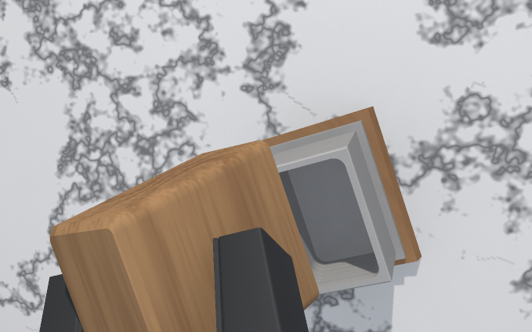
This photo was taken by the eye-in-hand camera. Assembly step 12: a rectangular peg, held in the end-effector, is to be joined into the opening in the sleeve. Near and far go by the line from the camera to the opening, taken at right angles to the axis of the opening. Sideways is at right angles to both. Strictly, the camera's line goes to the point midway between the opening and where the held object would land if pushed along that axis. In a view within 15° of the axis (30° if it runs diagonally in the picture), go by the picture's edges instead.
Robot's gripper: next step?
Tilt the rectangular peg's rear end 15° right and 16° closer to the camera, pivoting on its leading end. Shift the rectangular peg 12.0 mm right and 12.1 mm farther from the camera. Then slide it straight in.
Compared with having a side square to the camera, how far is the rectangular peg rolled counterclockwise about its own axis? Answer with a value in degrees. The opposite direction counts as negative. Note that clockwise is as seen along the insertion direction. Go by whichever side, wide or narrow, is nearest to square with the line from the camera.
-21
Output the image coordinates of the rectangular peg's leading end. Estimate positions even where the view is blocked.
(259, 222)
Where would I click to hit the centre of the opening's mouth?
(324, 225)
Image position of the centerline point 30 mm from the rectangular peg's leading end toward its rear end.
(149, 296)
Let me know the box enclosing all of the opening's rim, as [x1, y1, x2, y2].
[268, 155, 382, 290]
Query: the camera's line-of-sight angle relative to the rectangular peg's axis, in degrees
42°
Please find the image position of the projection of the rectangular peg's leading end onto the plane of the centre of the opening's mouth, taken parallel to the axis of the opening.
(304, 161)
